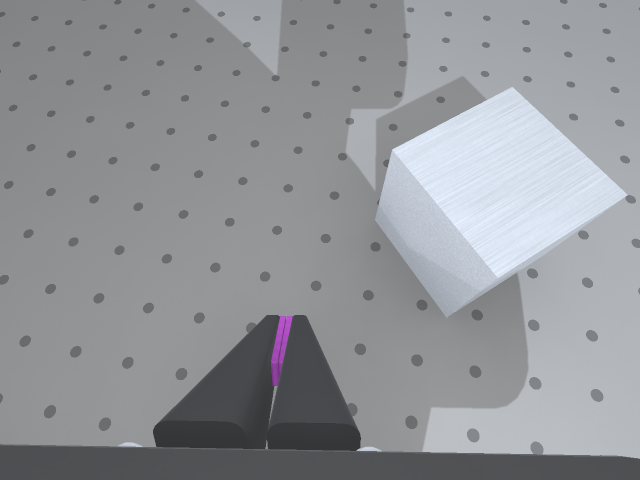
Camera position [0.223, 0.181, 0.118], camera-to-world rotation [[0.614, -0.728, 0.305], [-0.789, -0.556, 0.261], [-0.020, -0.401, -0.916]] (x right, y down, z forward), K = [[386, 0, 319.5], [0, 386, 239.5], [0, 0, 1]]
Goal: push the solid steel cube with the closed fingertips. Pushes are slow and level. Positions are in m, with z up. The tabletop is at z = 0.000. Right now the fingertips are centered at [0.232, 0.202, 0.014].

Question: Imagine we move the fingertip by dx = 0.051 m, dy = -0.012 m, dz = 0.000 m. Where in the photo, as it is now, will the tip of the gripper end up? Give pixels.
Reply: [425, 214]

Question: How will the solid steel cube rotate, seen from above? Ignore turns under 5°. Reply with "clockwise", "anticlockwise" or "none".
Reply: clockwise

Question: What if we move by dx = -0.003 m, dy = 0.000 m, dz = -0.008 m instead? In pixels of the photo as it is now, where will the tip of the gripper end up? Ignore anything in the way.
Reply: [282, 341]

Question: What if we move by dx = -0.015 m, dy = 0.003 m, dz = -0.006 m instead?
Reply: [244, 367]
